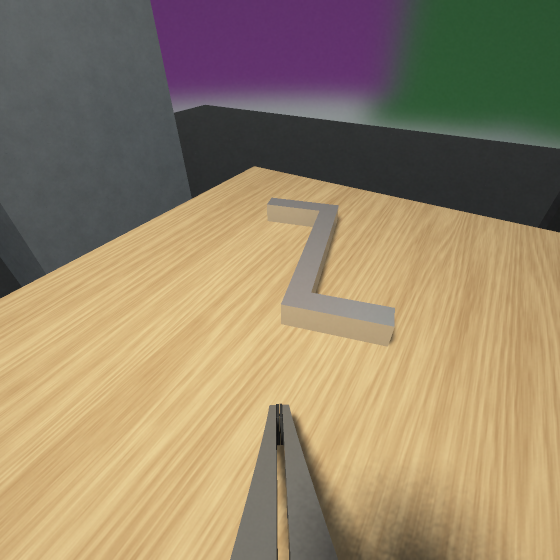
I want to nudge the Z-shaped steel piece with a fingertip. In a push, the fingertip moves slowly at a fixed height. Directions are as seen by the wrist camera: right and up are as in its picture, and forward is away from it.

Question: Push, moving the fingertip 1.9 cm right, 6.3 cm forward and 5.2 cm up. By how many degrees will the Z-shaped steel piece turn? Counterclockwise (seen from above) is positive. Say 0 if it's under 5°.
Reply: 0
